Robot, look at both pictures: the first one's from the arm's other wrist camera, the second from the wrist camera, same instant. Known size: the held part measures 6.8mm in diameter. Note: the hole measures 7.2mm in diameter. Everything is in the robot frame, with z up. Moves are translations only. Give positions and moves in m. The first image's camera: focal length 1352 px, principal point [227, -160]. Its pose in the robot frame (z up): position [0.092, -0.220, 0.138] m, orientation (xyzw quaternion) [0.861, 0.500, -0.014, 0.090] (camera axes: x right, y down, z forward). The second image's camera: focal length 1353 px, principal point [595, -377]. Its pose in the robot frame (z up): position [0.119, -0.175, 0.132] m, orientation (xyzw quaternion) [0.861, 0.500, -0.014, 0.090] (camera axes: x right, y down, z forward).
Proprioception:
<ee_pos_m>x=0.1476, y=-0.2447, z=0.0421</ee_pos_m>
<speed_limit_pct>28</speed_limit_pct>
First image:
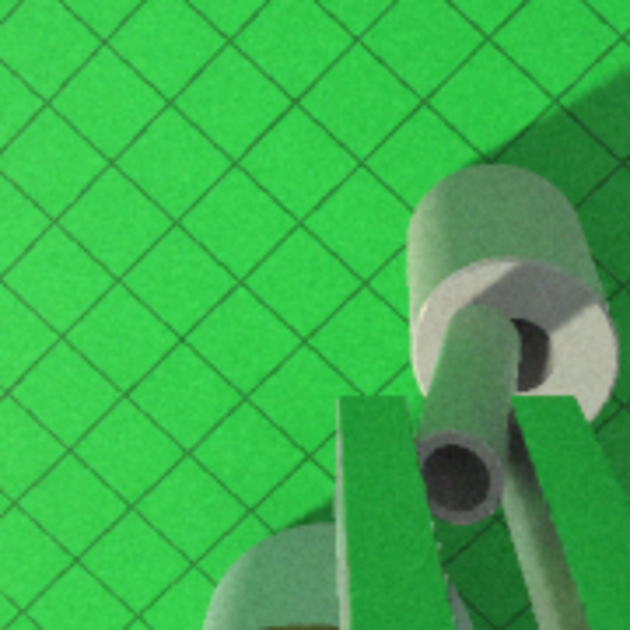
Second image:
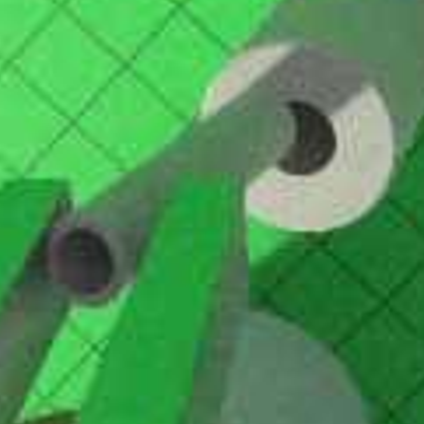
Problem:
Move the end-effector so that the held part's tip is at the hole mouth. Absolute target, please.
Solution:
x=0.1504, y=-0.2428, z=0.0413
